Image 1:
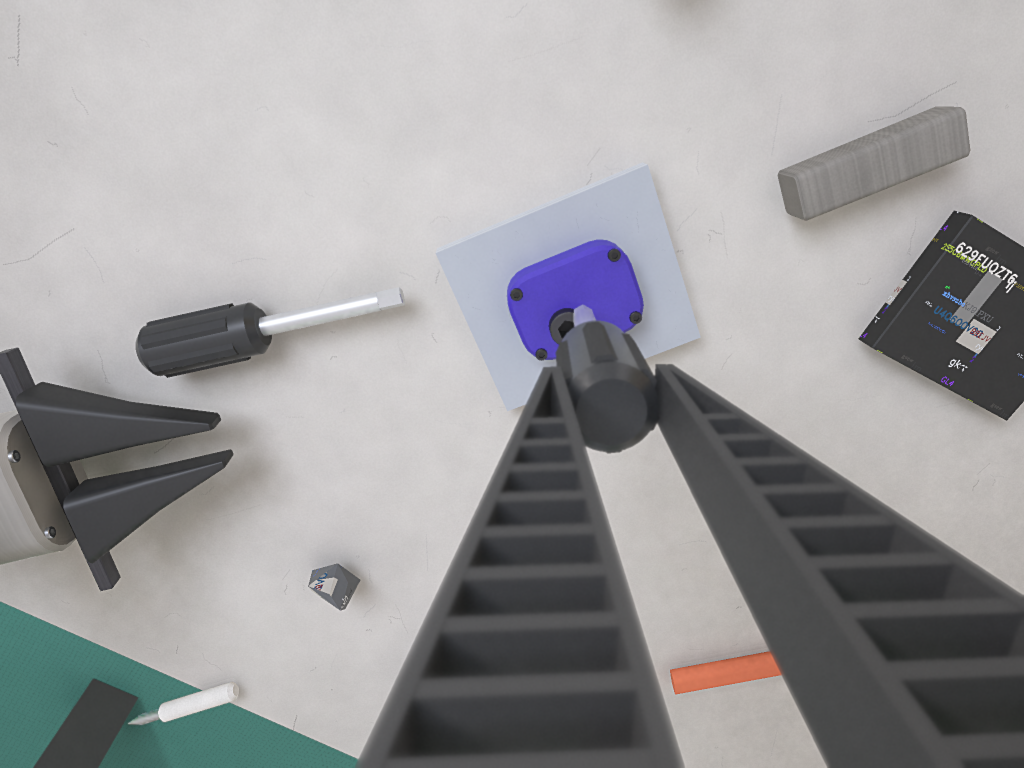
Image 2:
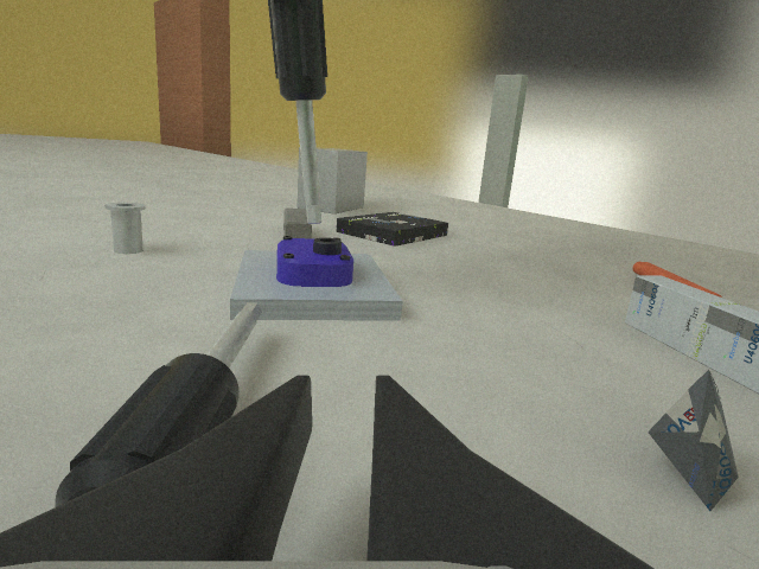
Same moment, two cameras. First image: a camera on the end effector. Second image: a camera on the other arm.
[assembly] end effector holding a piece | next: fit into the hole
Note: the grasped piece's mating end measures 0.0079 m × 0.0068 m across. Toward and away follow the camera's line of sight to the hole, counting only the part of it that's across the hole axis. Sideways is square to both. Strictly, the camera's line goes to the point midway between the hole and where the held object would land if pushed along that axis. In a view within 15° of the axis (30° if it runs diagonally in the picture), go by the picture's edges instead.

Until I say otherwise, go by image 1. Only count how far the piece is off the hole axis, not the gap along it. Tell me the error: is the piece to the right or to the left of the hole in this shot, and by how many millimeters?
To the right, 7.4 millimeters

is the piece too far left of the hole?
no

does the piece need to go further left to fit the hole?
yes

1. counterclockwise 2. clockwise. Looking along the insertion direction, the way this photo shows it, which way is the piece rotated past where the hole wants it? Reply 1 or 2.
2

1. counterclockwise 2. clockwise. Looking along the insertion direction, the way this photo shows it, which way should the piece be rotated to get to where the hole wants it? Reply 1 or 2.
1

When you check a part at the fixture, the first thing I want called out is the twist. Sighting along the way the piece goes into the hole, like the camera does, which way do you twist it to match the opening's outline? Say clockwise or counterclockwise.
counterclockwise

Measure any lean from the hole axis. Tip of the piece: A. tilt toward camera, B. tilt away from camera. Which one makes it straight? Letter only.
A

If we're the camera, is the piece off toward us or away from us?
toward us

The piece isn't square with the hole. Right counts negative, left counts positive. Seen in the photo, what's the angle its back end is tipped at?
2°

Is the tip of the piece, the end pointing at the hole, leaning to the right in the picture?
Yes
